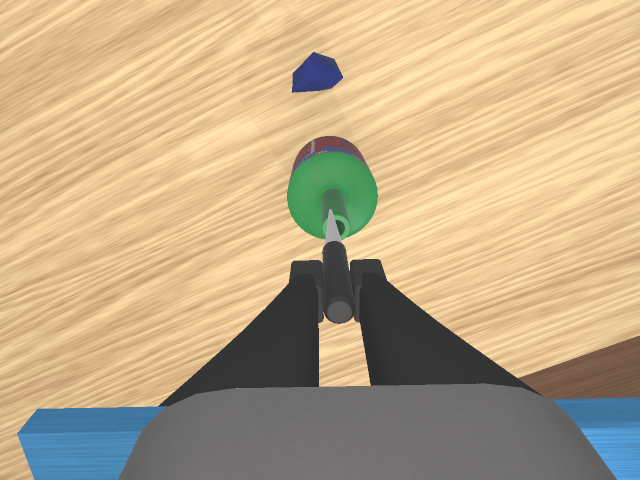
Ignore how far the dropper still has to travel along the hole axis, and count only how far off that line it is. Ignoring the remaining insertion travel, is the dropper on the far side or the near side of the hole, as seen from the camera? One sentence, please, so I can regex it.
It is on the near side.
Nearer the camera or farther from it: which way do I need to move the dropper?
Farther from it.
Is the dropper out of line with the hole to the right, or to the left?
left
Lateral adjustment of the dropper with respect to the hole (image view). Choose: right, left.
Right
